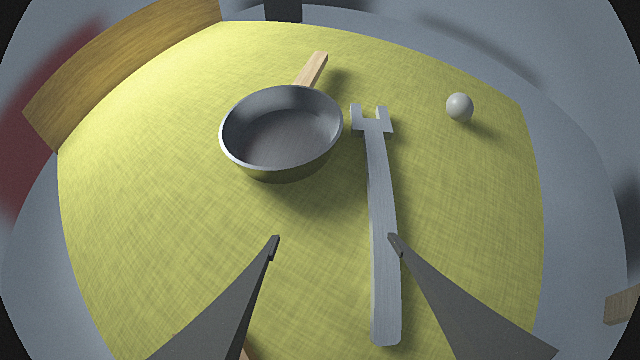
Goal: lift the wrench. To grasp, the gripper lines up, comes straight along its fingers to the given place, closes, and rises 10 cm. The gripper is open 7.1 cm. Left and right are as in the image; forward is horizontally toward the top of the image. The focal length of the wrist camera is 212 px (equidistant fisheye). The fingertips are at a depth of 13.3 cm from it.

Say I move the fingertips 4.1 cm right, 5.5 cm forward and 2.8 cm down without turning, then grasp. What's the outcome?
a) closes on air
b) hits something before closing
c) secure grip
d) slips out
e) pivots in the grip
c

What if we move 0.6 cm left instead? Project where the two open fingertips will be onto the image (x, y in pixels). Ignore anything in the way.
[271, 236] and [378, 235]

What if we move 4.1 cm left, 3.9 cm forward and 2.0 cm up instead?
[223, 171] and [326, 170]

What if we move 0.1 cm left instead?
[278, 237] and [385, 235]
